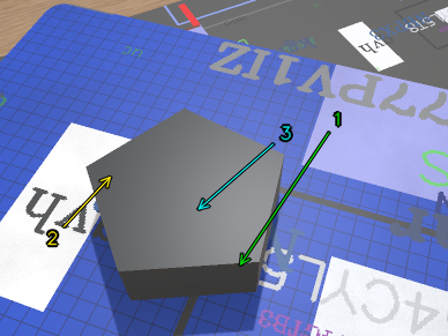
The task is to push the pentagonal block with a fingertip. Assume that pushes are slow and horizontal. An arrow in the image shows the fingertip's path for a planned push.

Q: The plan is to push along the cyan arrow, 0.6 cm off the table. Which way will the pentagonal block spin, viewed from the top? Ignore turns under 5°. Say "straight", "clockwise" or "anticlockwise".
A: straight
